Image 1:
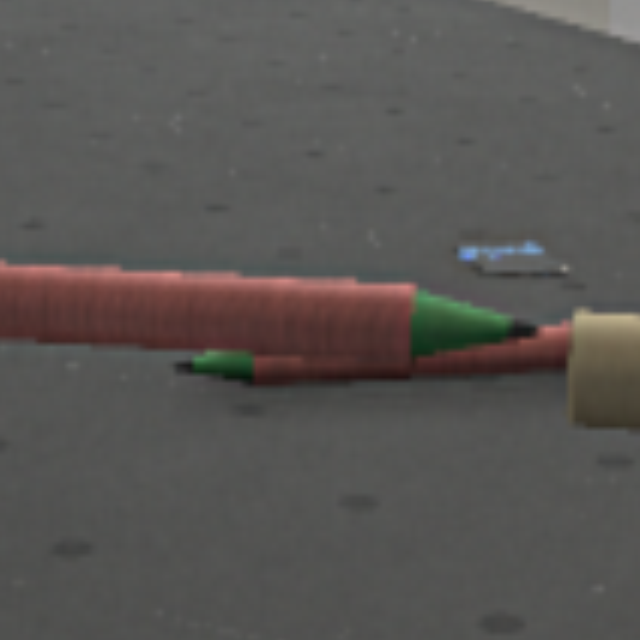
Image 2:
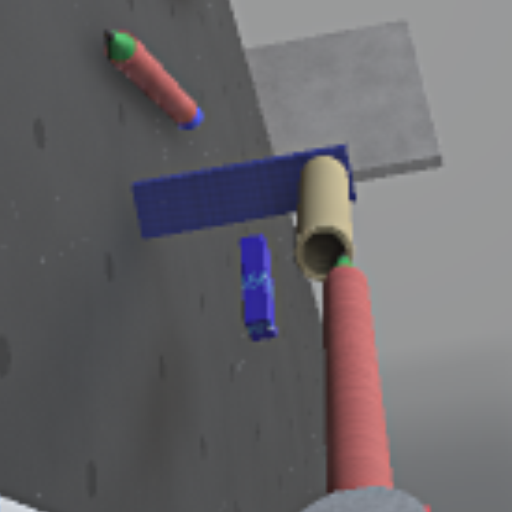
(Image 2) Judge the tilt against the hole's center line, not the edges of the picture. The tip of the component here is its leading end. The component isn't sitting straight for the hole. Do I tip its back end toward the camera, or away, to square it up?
Toward
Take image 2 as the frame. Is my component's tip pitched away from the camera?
No.
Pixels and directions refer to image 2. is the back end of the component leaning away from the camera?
yes
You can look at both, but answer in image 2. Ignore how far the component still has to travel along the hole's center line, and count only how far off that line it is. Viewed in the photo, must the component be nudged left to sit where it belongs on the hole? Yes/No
Yes
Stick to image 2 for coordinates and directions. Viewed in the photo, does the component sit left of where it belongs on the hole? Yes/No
No
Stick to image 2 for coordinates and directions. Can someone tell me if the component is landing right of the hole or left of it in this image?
It's landing right of it.
